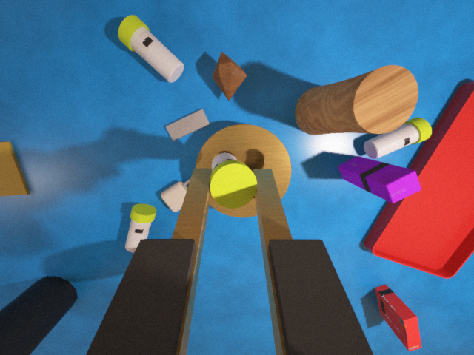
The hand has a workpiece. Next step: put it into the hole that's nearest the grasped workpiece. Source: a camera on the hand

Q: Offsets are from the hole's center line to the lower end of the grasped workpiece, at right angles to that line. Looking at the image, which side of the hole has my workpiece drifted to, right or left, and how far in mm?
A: Right, 2.2 mm
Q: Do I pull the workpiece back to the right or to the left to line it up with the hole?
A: left
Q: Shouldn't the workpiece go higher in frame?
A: No
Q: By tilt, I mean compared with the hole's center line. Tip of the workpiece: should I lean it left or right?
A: Right.
